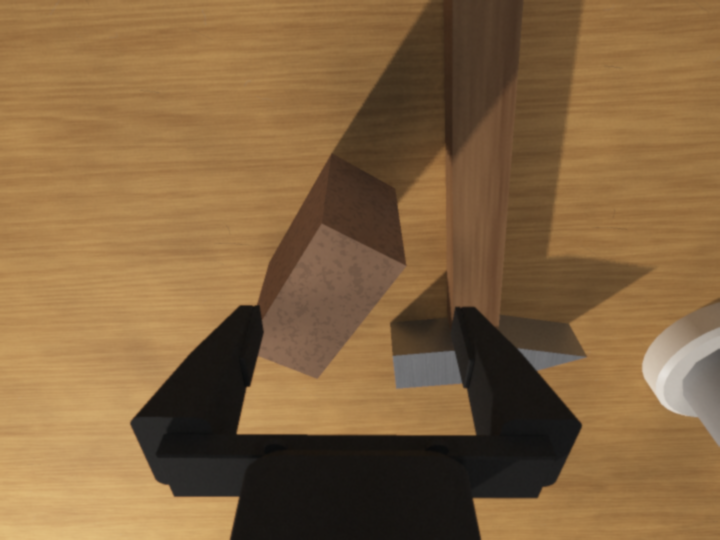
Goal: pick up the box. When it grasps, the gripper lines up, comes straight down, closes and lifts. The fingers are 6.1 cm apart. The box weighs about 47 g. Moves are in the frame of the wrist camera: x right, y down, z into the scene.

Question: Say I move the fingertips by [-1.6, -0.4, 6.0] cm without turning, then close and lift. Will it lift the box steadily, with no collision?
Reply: Yes.

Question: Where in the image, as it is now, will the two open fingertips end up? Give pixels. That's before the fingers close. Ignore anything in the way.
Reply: [254, 295] and [389, 296]

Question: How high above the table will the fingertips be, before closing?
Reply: 5.1 cm

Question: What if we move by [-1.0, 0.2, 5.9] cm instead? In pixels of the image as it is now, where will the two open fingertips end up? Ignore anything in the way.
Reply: [268, 309] and [403, 310]

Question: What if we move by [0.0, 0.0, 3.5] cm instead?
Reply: [281, 309] and [434, 310]

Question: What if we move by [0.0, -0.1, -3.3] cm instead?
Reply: [233, 330] and [479, 332]

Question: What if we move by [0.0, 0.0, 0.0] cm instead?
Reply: [262, 318] and [452, 319]

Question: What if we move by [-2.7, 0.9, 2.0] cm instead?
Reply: [201, 336] and [368, 337]

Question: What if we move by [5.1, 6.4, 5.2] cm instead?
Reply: [404, 453] and [545, 454]

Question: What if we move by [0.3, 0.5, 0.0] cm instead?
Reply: [271, 334] and [461, 335]
